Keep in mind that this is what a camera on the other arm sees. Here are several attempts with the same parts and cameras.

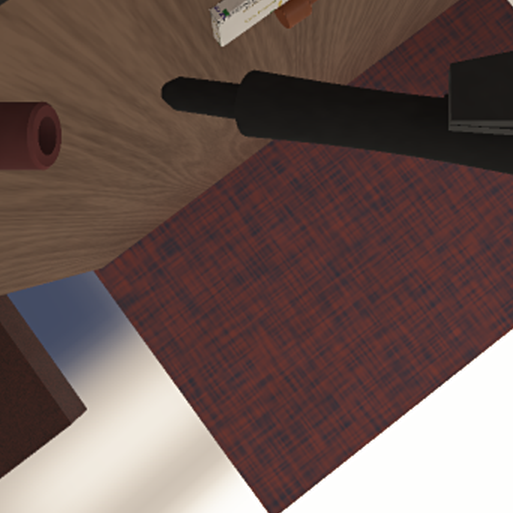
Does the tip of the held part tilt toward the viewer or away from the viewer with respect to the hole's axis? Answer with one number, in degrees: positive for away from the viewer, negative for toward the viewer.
17
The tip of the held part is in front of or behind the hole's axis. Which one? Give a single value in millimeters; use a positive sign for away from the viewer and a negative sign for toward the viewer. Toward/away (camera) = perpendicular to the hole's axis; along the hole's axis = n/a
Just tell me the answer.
2.5
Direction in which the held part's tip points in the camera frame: [-0.89, -0.14, 0.43]
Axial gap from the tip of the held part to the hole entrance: 12.9 mm

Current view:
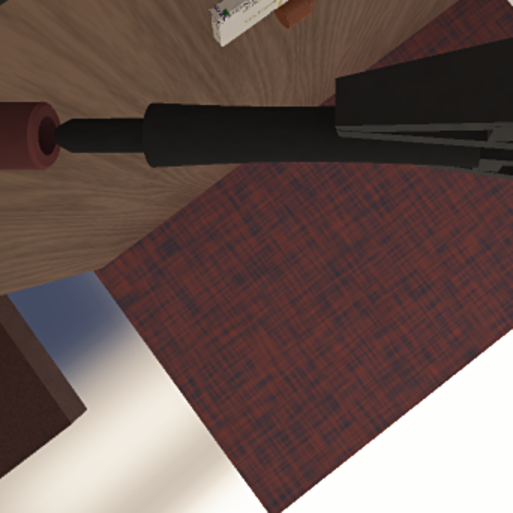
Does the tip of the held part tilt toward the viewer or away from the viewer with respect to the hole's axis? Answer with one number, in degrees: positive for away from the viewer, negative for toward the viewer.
0
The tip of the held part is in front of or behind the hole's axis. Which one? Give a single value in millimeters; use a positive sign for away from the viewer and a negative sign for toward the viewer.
0.0
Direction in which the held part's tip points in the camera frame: [-0.99, 0.01, 0.15]
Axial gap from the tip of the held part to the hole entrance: 1.3 mm

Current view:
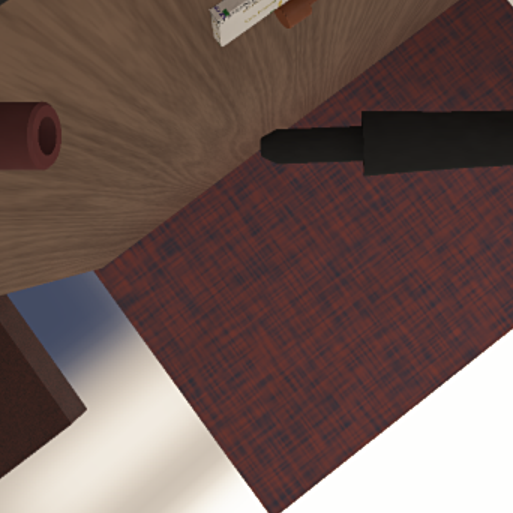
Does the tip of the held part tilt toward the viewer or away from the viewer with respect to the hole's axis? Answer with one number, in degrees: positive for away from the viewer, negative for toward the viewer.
-5
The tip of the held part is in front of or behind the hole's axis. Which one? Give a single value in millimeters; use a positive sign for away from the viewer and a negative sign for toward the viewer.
1.8
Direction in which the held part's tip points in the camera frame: [-1.00, 0.04, 0.07]
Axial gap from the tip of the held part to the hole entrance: 23.6 mm

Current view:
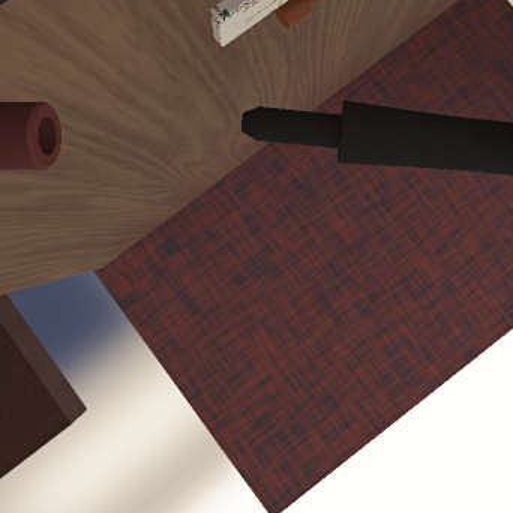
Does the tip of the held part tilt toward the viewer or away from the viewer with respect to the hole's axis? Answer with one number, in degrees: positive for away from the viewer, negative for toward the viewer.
-8
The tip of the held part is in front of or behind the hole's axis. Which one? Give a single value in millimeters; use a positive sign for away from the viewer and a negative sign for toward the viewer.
3.3
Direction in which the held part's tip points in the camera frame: [-0.99, -0.10, 0.01]
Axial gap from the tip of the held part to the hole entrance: 21.2 mm

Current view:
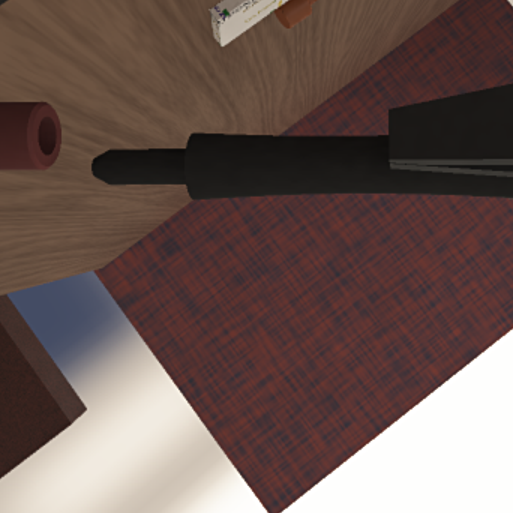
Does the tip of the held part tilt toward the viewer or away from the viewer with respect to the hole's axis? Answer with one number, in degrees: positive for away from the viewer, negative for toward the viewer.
0
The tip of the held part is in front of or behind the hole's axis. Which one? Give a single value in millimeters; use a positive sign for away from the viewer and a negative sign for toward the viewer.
-1.7
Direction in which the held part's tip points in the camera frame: [-0.99, 0.02, 0.16]
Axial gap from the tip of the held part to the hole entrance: 6.4 mm

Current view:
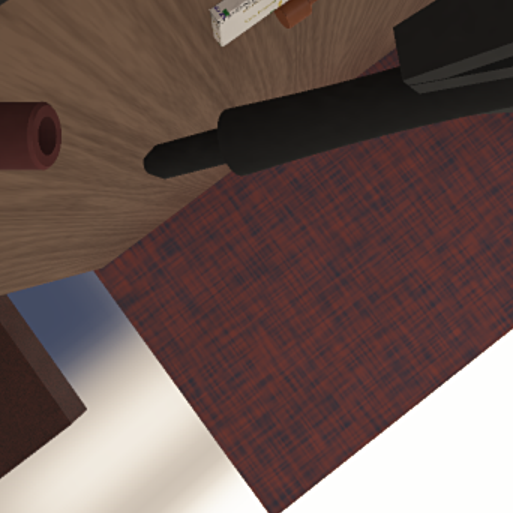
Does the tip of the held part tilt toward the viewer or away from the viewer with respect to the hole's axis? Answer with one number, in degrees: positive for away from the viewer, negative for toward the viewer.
16
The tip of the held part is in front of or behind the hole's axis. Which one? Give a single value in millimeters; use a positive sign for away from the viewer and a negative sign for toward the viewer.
-0.4
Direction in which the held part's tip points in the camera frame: [-0.88, 0.23, 0.41]
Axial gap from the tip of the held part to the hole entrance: 11.8 mm
